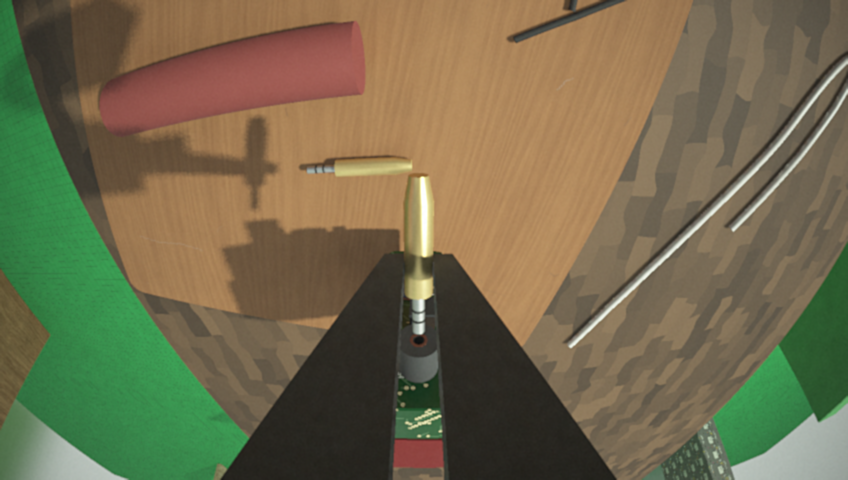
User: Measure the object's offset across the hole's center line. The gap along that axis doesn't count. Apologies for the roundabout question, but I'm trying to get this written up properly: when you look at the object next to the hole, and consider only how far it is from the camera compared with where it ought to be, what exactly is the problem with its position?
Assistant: It's too close to the camera
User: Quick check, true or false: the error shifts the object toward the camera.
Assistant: True
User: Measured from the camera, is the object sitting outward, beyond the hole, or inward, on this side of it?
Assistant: Inward
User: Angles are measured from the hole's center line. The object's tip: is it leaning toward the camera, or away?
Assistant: toward
